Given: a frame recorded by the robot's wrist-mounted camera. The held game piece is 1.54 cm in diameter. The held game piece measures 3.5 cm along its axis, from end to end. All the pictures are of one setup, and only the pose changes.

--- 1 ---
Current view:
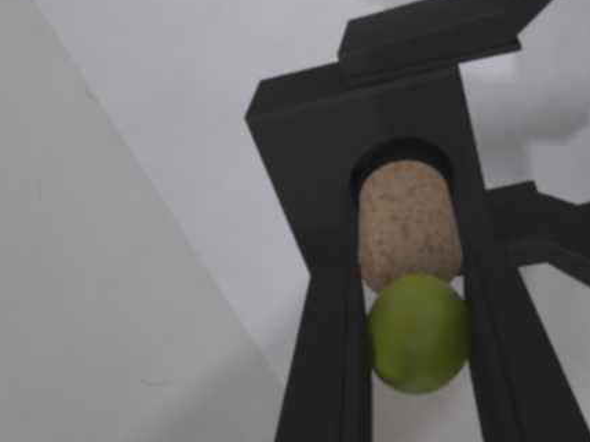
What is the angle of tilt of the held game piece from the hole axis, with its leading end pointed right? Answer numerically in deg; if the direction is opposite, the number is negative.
0
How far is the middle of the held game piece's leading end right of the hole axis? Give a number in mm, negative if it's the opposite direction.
0.0
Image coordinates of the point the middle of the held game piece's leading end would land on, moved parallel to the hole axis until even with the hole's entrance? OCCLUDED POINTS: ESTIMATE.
(403, 183)
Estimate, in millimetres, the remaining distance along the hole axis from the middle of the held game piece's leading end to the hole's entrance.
3.9 mm

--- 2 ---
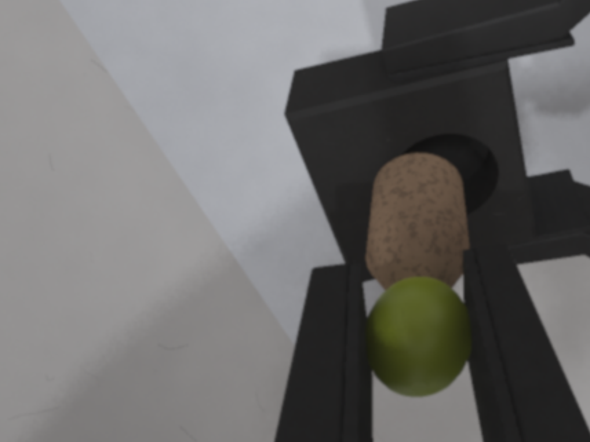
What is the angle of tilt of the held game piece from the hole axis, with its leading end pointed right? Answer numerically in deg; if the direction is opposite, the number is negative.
5
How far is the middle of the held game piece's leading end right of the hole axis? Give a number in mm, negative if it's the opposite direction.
-4.9
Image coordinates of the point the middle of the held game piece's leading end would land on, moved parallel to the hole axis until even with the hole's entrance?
(418, 184)
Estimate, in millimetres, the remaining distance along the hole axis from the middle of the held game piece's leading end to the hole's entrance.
0.8 mm

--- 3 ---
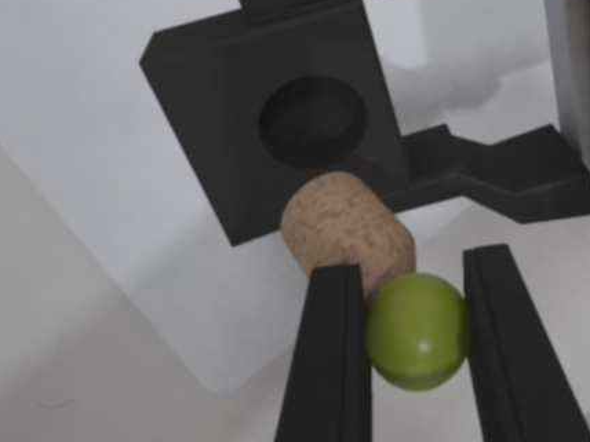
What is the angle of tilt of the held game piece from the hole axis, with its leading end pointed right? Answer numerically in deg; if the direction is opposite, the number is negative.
-18
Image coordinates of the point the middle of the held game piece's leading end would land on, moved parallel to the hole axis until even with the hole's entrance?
(317, 168)
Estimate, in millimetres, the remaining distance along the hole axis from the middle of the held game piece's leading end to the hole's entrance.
13.5 mm

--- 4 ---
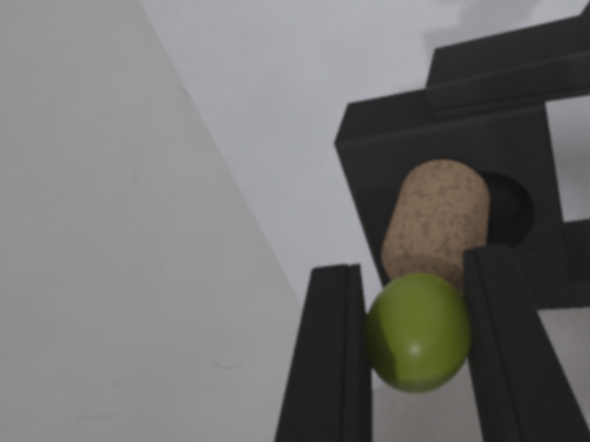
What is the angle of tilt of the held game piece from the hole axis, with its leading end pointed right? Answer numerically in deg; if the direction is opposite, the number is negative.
7
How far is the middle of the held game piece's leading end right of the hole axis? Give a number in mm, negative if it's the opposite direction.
-6.3
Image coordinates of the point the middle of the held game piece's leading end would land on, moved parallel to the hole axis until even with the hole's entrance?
(445, 192)
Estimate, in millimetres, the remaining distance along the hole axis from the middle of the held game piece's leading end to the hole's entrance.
1.1 mm

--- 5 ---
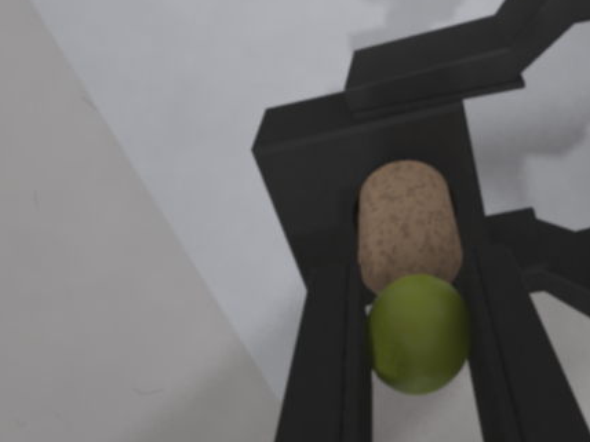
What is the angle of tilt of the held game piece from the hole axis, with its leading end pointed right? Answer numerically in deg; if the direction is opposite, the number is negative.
0
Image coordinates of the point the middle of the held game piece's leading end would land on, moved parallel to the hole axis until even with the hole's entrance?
(403, 186)
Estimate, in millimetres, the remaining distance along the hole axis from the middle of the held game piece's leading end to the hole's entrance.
3.0 mm

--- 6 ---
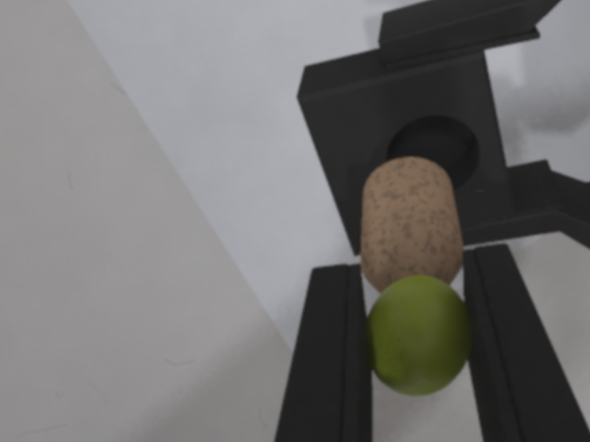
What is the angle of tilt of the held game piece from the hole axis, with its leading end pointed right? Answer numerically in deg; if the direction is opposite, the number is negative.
2
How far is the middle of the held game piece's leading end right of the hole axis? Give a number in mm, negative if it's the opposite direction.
-5.8
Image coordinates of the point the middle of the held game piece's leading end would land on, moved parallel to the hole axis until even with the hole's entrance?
(402, 145)
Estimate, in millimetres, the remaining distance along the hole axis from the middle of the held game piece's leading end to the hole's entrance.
15.6 mm
